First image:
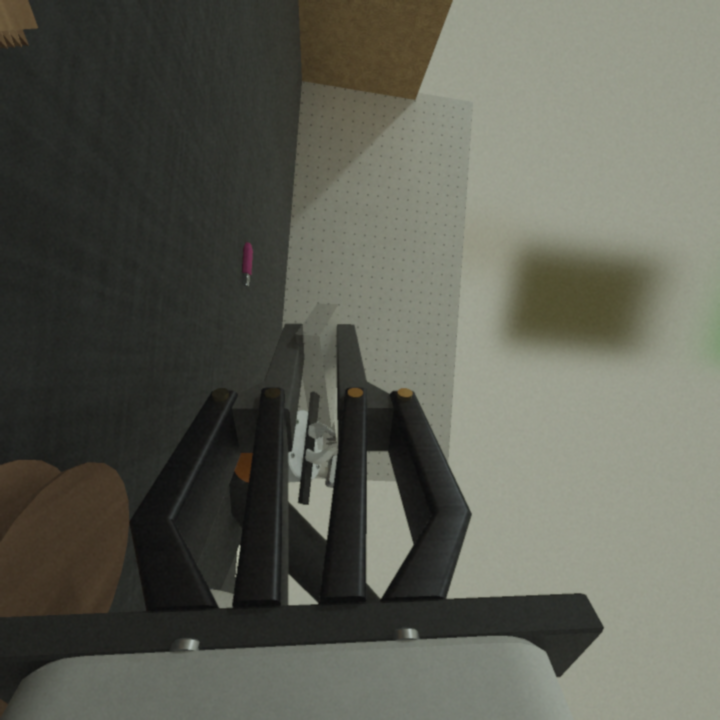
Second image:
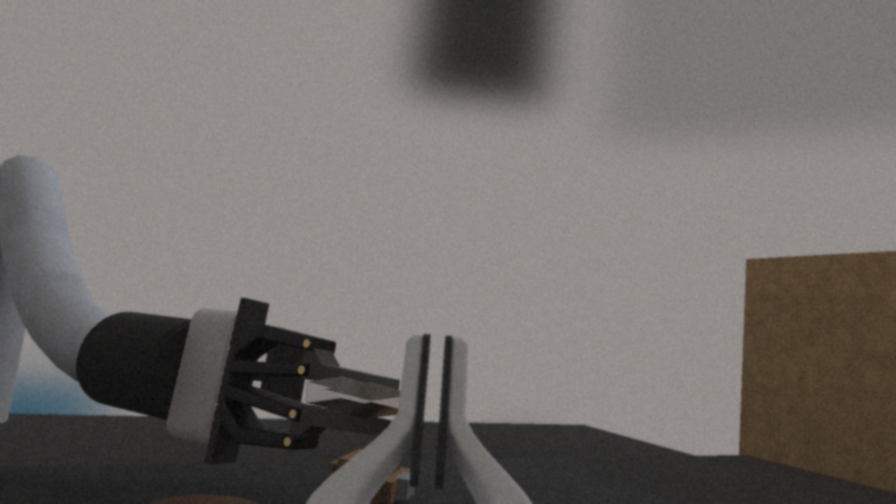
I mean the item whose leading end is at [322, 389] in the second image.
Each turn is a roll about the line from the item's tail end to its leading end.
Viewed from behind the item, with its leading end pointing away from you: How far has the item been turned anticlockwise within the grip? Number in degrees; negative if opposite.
-15
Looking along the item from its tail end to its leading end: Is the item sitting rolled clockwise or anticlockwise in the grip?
Clockwise
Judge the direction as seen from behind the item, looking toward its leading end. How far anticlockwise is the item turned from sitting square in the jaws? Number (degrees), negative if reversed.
-15
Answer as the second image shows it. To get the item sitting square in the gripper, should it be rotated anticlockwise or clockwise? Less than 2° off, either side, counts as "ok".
Clockwise
